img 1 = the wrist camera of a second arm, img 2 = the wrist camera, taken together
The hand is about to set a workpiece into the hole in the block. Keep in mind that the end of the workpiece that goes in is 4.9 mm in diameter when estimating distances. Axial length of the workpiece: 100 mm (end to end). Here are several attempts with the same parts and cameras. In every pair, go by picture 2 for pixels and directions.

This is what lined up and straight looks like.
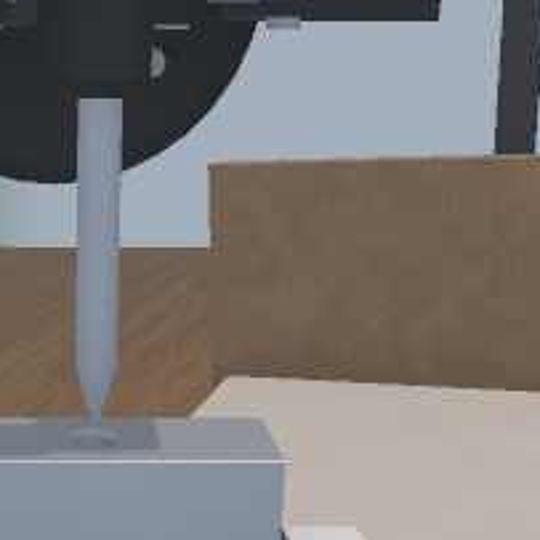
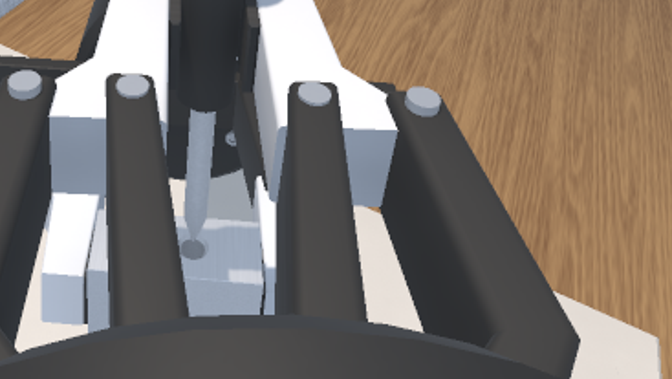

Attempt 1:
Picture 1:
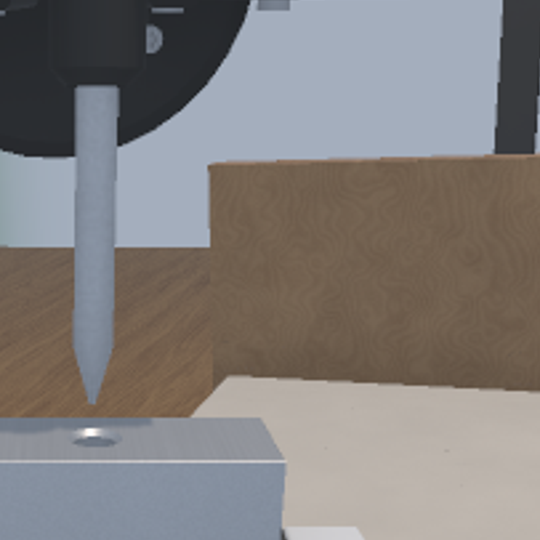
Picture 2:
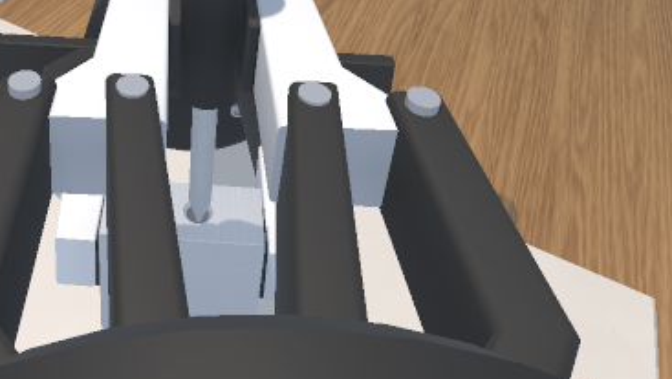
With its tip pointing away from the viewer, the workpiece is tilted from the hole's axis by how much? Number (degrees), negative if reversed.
4

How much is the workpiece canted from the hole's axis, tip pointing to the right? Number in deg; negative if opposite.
0

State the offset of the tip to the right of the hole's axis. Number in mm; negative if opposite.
0

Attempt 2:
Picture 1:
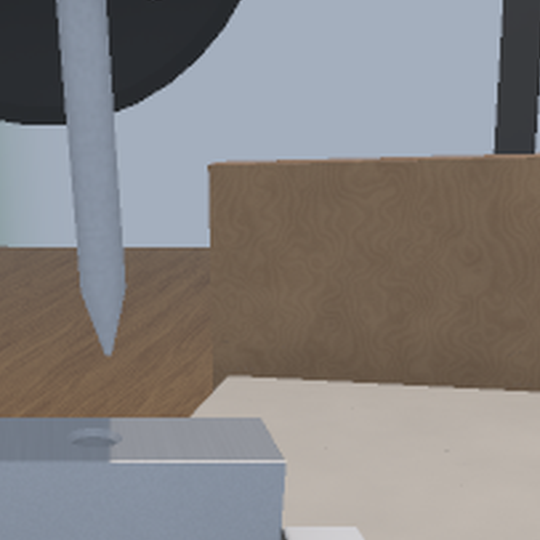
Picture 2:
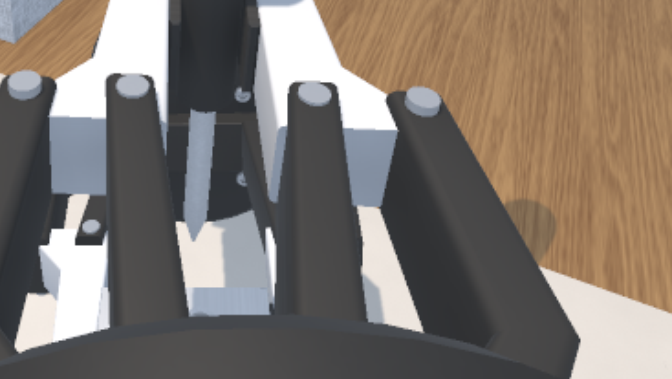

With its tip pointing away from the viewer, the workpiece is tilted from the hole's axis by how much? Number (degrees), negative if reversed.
0

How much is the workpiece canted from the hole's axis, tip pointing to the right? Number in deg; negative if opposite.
-5

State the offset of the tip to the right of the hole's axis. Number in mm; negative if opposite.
0

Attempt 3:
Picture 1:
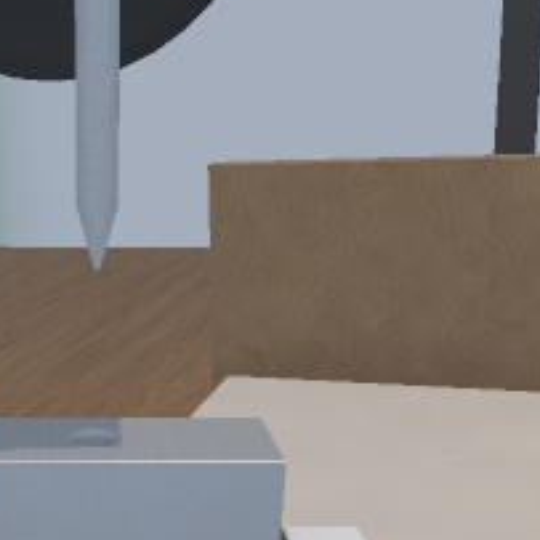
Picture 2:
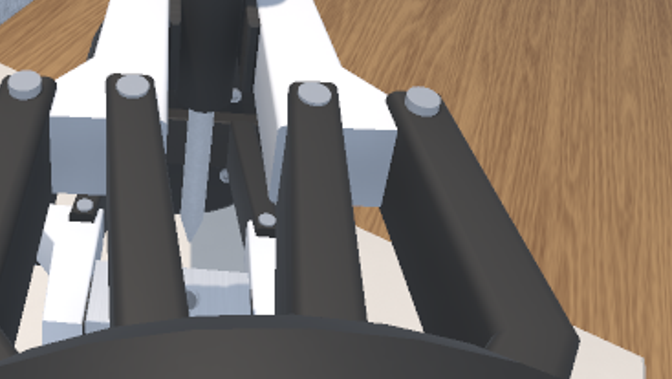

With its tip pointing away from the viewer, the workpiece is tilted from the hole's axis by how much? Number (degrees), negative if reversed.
0

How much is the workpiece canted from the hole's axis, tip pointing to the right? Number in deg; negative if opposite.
-1

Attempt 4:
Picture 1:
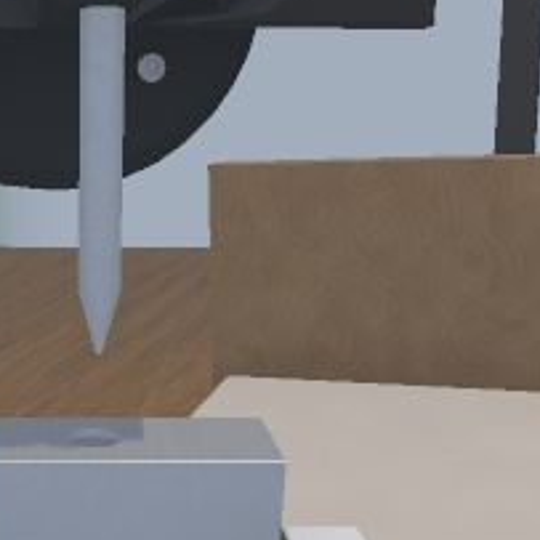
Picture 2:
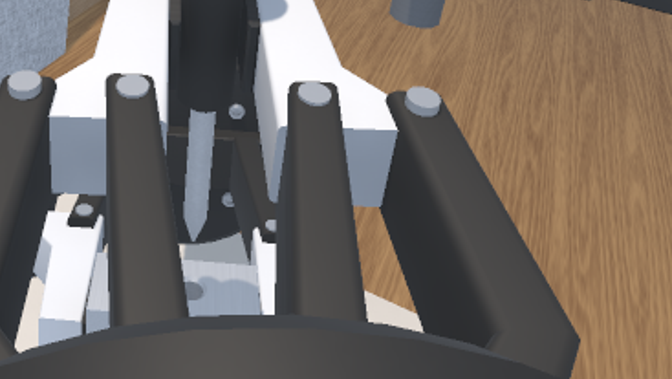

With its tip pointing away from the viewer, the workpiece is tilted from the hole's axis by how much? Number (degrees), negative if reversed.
7

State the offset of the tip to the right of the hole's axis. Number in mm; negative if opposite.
0

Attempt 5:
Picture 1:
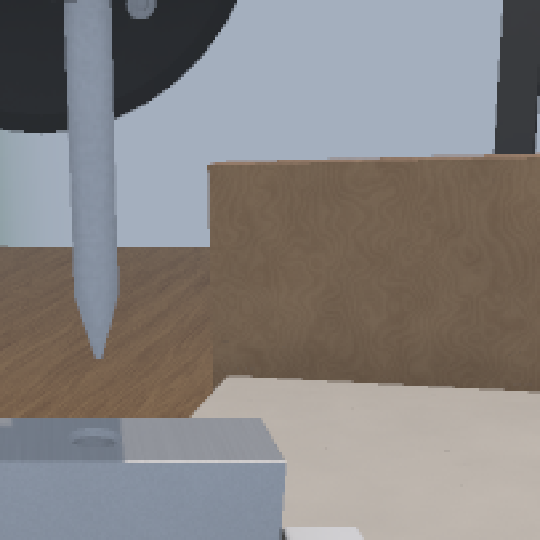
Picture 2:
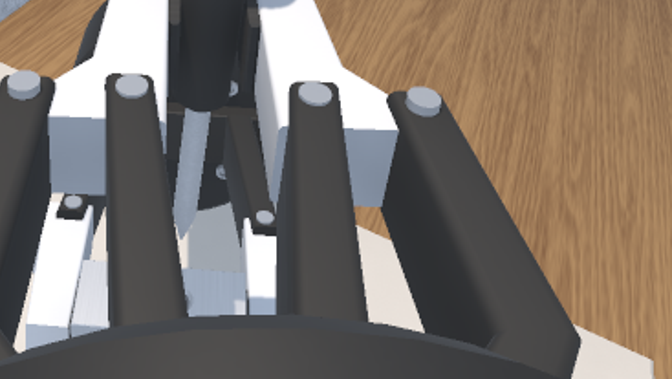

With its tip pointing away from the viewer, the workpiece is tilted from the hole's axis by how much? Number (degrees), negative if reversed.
0

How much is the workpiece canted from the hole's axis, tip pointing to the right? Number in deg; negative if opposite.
-3
